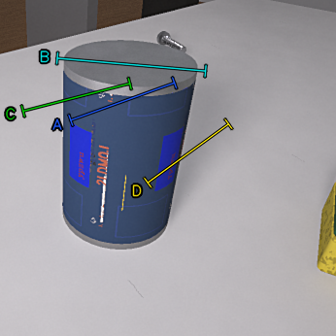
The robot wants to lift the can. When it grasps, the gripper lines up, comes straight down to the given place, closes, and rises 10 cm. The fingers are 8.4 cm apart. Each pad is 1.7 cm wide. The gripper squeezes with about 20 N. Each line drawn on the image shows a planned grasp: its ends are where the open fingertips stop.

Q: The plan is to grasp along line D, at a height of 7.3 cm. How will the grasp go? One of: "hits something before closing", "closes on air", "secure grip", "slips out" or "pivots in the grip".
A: closes on air
